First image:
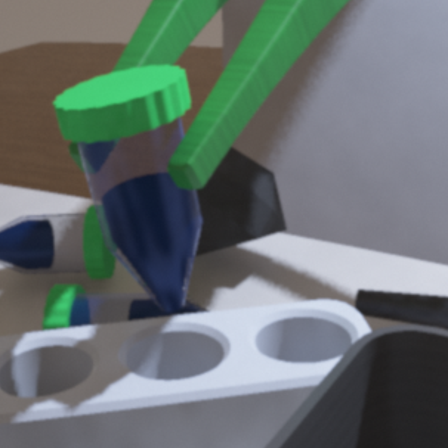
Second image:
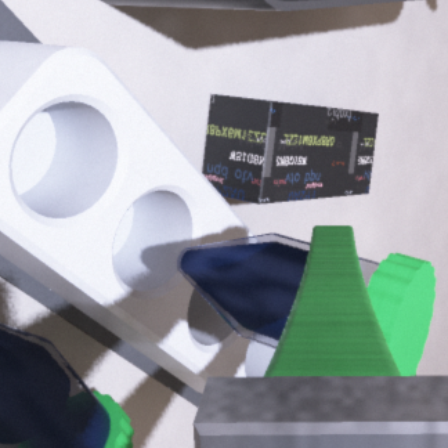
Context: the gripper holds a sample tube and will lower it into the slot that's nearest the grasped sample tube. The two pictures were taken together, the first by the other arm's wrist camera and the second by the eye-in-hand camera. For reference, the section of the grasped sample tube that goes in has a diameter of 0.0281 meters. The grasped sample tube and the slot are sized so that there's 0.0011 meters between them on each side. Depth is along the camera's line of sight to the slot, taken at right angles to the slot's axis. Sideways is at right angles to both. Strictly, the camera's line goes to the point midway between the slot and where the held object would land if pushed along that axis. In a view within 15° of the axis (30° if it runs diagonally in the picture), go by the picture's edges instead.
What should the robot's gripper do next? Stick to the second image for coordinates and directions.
Swing the sample tube's rear end 9° toward the camera, pivoting on its tip. Shift the sample tube 2.8 mm up in the image and 1.8 mm away from the camera. Then push it straight in.
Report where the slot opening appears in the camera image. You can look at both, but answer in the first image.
[174, 349]
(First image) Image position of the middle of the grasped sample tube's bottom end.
[172, 305]
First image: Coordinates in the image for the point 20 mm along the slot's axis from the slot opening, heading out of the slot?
[168, 290]
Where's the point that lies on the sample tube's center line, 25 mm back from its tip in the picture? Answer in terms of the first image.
[153, 230]
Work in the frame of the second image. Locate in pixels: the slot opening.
[160, 241]
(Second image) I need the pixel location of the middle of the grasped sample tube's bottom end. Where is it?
[184, 259]
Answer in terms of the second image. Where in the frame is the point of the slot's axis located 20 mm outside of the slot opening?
[209, 256]
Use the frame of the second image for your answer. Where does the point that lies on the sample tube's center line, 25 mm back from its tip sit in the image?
[260, 284]
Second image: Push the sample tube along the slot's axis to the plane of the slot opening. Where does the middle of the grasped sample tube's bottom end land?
[152, 249]
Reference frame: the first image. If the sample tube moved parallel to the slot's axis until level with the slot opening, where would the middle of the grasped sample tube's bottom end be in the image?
[176, 343]
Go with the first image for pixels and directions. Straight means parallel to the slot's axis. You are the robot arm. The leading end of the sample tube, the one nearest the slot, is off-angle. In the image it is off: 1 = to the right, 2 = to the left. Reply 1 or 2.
1
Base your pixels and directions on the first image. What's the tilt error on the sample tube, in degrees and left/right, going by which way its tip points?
9° right
